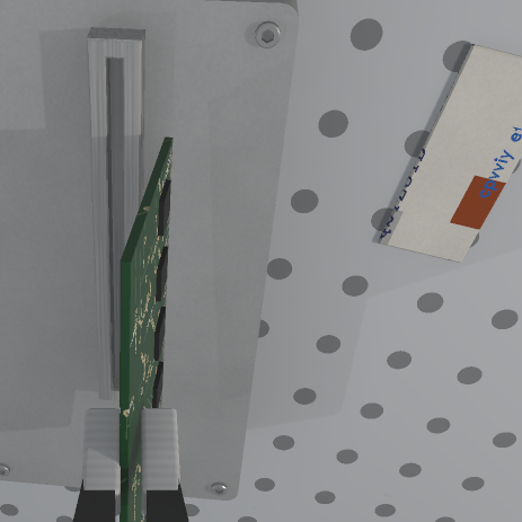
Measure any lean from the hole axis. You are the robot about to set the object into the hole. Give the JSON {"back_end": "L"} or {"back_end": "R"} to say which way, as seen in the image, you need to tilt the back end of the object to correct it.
{"back_end": "R"}
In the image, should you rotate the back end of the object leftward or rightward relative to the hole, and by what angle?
Rightward, 3°
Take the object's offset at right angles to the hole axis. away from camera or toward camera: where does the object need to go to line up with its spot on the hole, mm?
toward camera, 11.5 mm
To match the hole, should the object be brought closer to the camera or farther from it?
Closer
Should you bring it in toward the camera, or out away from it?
In toward the camera
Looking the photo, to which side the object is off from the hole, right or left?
Right
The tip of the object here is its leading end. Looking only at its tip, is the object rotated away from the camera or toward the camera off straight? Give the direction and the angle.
Away from the camera, 5°
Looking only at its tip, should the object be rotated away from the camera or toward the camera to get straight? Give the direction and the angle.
Toward the camera, 5°
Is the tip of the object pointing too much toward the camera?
No
